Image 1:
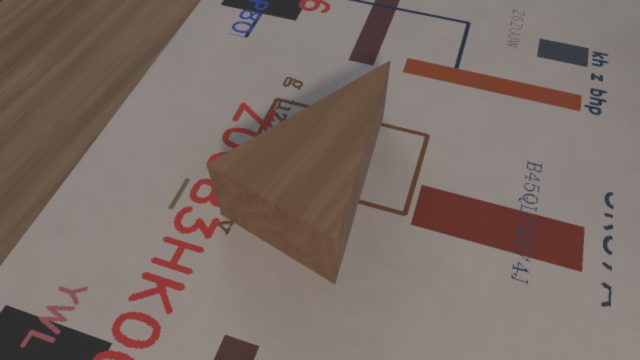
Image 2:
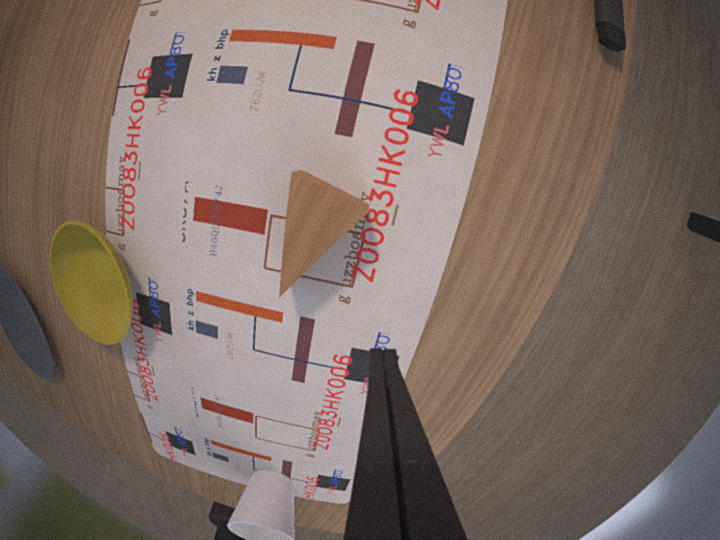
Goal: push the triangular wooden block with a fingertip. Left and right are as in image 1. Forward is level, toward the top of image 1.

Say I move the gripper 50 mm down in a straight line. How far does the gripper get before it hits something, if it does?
All the way
